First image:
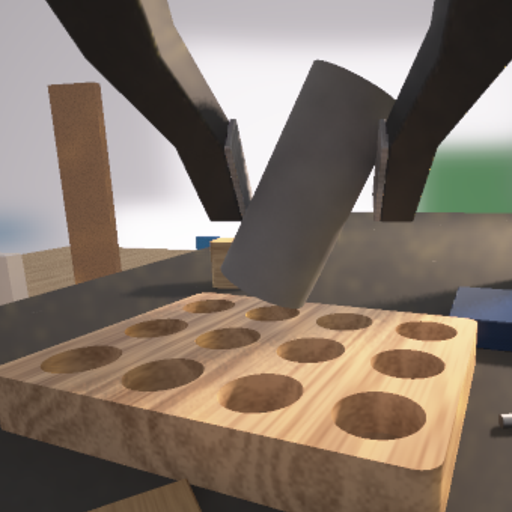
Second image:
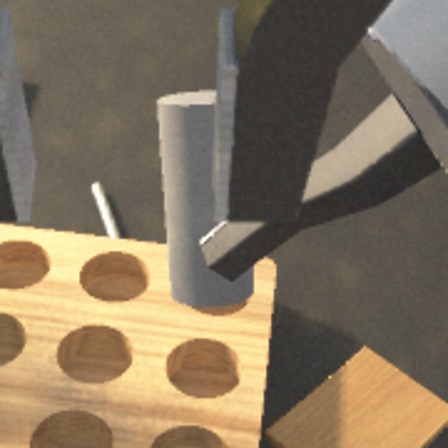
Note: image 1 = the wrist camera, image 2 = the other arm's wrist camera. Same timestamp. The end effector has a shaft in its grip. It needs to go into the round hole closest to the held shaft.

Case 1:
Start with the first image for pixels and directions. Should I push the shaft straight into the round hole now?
No. Tilt the shaft's back end 26° left and 6° to the far side, pivoting on its lower end. Shift the shaft 2 mm left and 2 mm to the far side. Then slide it straight in.
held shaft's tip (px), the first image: (263, 285)
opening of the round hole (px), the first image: (260, 391)
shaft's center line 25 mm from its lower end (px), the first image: (301, 205)
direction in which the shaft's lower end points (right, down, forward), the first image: [-0.45, 0.87, 0.21]
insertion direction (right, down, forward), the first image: [0.01, 0.97, 0.22]
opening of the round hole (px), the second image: (204, 367)
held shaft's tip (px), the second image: (212, 292)
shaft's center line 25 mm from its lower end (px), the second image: (208, 213)
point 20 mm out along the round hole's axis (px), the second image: (207, 327)
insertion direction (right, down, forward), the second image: [-0.03, 0.65, 0.76]
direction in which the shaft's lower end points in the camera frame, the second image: [0.06, 0.92, 0.39]
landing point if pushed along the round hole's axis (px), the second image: (205, 361)
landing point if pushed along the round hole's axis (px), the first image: (268, 393)

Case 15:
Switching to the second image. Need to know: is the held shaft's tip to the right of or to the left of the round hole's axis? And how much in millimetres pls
0 mm

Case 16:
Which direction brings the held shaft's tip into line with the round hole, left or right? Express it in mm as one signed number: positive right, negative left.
0

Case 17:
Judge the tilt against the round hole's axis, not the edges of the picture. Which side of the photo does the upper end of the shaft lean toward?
The left.

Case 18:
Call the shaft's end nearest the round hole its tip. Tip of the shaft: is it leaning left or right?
Right.
